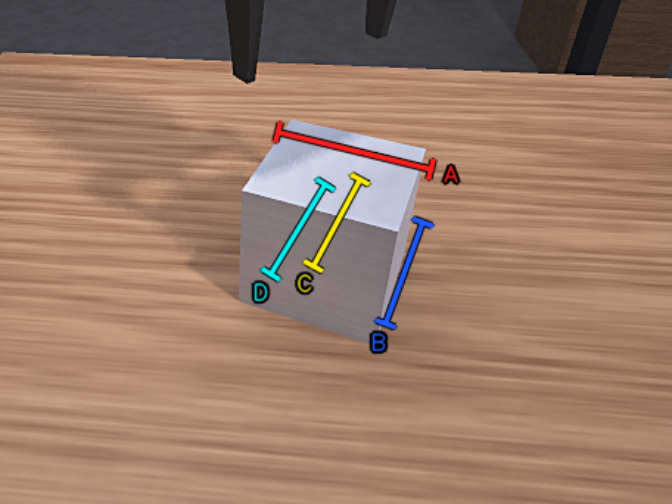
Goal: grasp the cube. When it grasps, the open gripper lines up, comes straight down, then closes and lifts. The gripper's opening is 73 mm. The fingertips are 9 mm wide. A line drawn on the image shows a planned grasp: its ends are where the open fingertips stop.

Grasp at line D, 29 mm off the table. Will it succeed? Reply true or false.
true
